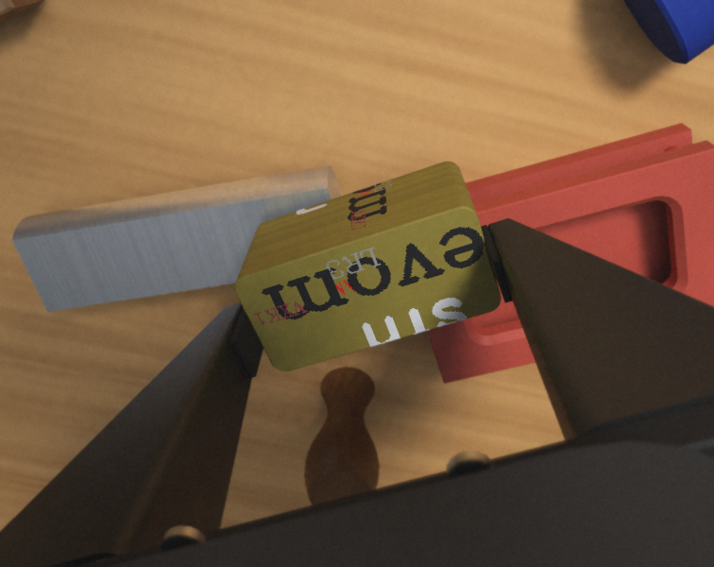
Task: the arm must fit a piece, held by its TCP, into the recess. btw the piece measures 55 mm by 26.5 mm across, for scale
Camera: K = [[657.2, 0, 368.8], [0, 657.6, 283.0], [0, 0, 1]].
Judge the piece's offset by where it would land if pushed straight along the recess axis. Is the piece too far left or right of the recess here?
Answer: left
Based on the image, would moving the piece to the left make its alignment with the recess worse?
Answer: Yes
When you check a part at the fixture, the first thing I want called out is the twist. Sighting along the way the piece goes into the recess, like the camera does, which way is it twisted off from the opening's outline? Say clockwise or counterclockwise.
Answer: counterclockwise
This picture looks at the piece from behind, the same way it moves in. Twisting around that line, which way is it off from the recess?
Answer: Counterclockwise.
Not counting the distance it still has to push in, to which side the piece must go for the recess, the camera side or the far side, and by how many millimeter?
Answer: To the far side, 27.8 mm.
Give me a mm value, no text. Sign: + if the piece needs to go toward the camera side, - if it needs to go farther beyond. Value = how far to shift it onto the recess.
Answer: -27.8
